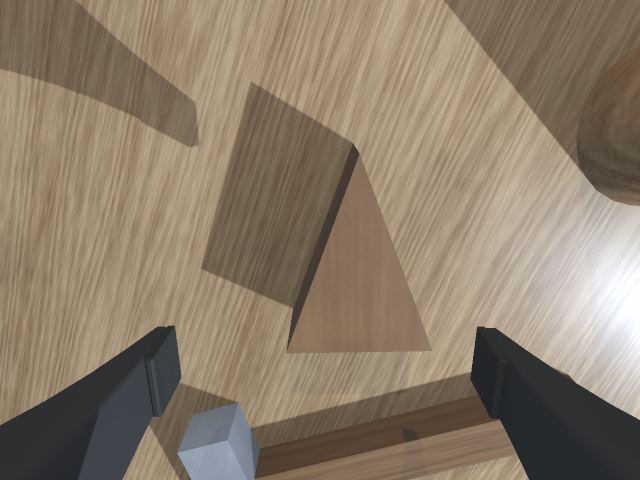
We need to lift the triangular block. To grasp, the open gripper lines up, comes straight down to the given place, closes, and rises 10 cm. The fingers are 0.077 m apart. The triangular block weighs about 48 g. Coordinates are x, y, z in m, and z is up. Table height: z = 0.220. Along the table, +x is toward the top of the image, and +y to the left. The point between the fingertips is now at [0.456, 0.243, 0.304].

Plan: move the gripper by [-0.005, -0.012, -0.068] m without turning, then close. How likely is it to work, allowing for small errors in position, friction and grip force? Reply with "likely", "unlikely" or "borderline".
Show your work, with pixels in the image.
Open fingertips: [261, 270] and [446, 270]
Their height above the table: 0.016 m
Way in: clear.
The fingers overlap it by 0.021 m from their tips.
Width at the pads: 0.043 m
Once gripped, the pads press on it about 20° from head-on.
Weight: about 48 g
Center of mass: [355, 273], 0.000 m horizontally from the middle of where it's gripped
The pads can hold that.
Answer: likely
